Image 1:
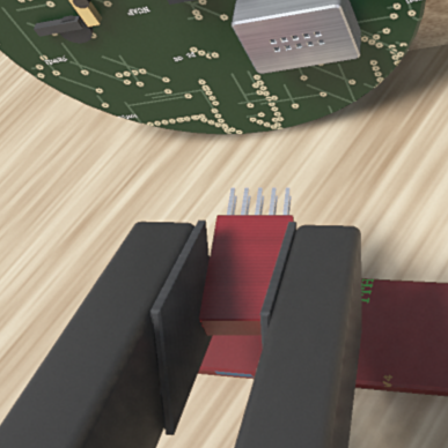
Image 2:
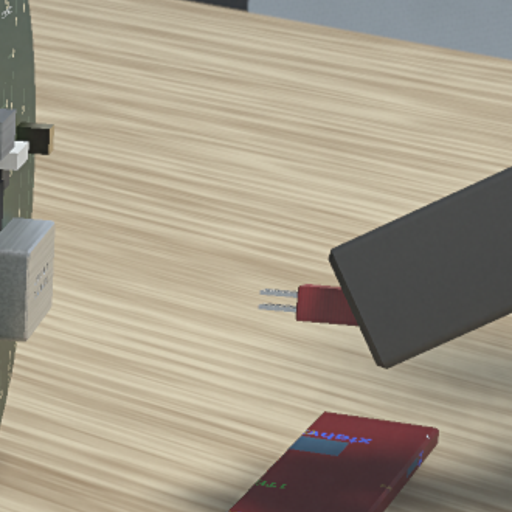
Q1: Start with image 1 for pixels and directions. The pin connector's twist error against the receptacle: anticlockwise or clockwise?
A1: The twist error is clockwise.

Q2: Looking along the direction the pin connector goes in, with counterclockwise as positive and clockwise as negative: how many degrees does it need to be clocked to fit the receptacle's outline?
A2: 13°

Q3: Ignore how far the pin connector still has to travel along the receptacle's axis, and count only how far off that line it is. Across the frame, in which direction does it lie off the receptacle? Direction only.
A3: left

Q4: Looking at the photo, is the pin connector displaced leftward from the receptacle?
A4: Yes
